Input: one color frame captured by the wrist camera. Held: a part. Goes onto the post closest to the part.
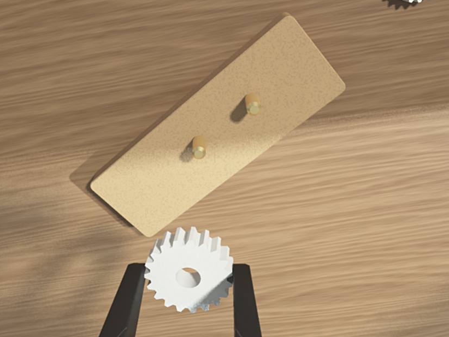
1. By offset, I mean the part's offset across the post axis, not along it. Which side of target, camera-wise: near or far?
Near.
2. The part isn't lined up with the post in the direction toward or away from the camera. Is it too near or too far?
Too near
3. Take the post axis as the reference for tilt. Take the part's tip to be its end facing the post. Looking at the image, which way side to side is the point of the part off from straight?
Right
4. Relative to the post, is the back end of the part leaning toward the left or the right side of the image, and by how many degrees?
Toward the left side, 5 degrees
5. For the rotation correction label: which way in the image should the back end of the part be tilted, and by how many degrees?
Right, 5°
